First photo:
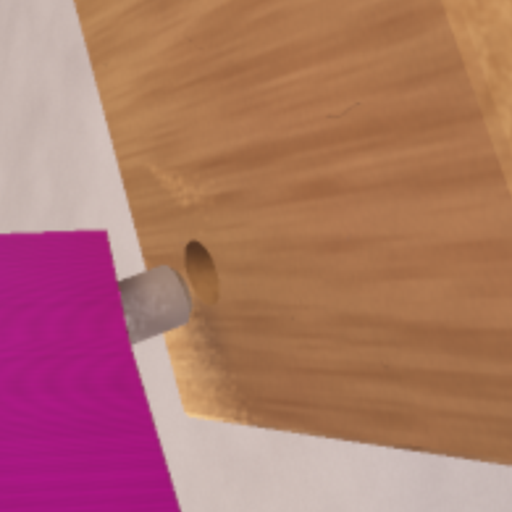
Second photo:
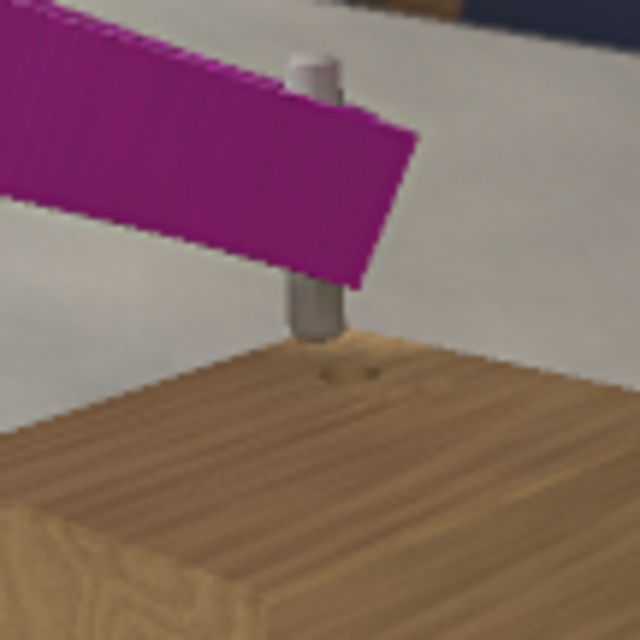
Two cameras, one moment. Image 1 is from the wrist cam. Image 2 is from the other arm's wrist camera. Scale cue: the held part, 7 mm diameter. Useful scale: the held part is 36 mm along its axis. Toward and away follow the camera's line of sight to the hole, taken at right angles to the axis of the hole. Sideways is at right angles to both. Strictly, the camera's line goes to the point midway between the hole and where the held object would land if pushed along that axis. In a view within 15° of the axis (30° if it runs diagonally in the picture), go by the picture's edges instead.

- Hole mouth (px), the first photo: (201, 272)
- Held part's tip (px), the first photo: (181, 291)
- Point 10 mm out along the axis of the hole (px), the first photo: (130, 293)
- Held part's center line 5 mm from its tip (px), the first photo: (144, 305)
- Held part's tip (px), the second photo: (317, 339)
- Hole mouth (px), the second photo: (349, 373)
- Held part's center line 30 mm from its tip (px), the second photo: (313, 101)
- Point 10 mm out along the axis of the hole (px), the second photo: (348, 299)
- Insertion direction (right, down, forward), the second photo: [0.09, 0.95, 0.31]
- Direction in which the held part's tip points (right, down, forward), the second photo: [0.06, 0.98, 0.21]
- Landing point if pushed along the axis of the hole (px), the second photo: (318, 381)
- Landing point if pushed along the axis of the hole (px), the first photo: (222, 279)

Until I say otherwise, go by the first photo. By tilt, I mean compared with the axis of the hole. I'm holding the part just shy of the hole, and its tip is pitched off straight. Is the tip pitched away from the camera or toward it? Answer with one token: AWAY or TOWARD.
TOWARD

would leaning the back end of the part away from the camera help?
no

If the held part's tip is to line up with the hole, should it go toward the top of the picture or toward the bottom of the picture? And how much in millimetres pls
Up, 1.4 mm

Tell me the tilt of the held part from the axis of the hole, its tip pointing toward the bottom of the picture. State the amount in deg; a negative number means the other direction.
-3

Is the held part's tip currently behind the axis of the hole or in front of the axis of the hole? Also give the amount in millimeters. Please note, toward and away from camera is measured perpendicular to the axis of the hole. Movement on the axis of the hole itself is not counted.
In front, 4.8 mm

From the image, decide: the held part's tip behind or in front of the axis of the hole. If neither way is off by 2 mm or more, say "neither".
In front
